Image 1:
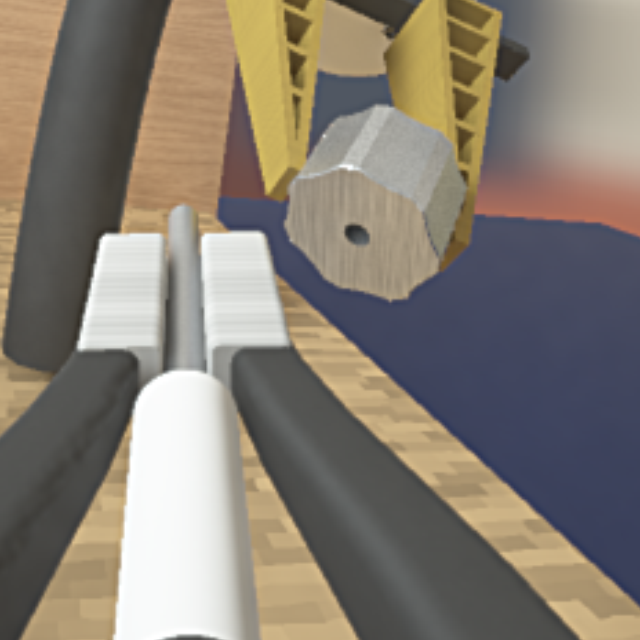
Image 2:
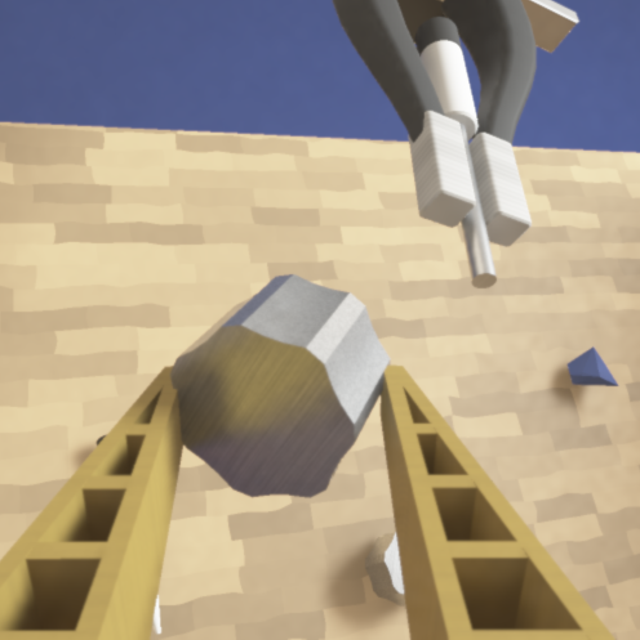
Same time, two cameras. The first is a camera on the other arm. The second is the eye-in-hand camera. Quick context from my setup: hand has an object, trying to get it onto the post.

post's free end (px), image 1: (183, 219)
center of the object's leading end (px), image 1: (357, 235)
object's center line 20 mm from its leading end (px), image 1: (387, 176)
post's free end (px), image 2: (484, 281)
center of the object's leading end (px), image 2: (306, 355)
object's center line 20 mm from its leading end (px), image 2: (264, 408)
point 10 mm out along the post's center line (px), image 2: (491, 320)
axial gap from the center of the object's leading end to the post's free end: 20 mm
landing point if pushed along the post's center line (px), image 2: (305, 273)
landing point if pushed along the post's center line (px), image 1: (383, 288)
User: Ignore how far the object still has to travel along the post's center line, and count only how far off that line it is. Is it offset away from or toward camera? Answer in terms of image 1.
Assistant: Away
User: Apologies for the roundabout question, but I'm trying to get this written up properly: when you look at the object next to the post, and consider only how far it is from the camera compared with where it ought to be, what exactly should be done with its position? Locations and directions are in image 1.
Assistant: Move it closer to the camera
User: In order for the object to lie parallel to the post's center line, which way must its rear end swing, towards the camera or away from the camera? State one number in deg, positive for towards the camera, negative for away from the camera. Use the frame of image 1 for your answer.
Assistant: -8
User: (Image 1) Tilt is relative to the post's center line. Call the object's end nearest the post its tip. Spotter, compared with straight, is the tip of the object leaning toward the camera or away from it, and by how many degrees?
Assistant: Away from the camera, 8°
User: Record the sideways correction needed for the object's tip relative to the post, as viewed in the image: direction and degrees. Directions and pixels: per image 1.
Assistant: Right, 34°
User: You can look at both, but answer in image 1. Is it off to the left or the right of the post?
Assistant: right
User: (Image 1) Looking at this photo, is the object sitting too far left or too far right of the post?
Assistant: It's sitting too far right.
